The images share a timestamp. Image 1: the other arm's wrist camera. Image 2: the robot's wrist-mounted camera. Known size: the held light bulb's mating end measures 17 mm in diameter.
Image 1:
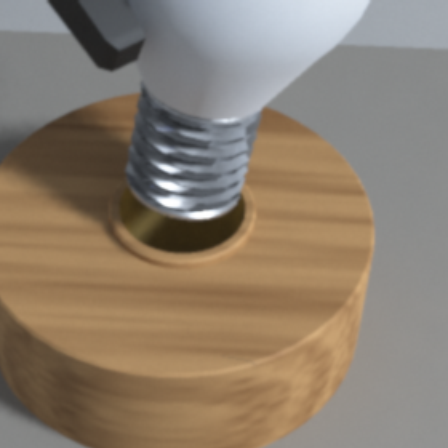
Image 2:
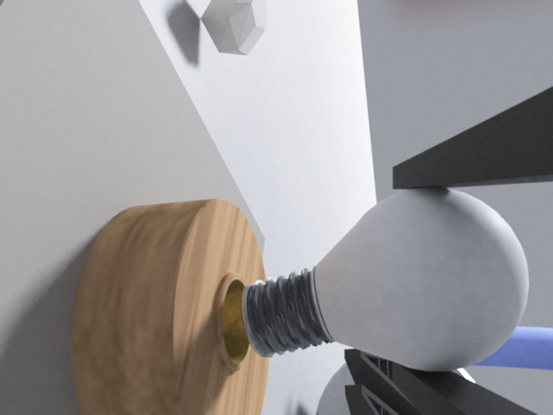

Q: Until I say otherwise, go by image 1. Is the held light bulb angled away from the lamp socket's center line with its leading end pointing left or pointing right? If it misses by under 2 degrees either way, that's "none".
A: left
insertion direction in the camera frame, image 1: [0.00, 0.59, 0.81]
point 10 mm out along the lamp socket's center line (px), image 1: (183,155)
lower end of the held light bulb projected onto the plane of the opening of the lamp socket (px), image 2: (238,320)
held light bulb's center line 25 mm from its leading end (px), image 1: (216,28)
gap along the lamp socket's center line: 4 mm
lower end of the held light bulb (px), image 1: (182,186)
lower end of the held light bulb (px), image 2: (256,320)
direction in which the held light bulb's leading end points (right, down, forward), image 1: [-0.16, 0.67, 0.72]
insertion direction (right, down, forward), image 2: [-0.96, 0.08, 0.27]

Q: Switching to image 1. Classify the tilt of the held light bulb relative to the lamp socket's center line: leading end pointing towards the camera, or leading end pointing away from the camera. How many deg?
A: towards, 7.0 degrees
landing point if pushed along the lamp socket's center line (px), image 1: (182,207)
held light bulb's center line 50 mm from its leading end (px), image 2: (489,262)
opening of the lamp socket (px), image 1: (182,207)
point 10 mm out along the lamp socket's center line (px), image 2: (281,319)
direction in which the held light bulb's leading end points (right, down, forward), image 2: [-0.92, 0.28, 0.28]
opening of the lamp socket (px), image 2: (238,320)

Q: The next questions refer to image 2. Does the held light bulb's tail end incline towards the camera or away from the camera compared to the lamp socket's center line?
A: towards

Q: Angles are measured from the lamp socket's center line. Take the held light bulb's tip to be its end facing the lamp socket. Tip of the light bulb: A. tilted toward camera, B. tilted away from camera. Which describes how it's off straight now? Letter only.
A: B
